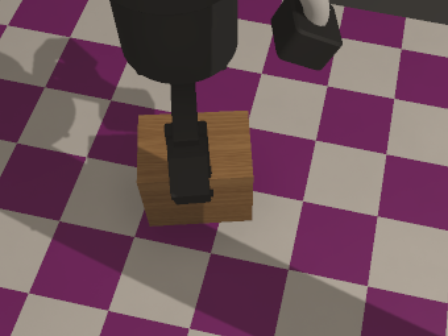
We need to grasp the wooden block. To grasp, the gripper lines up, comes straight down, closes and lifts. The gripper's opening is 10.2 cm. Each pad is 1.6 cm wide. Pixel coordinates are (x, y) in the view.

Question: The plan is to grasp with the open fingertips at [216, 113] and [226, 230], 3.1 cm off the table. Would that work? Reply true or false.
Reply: true
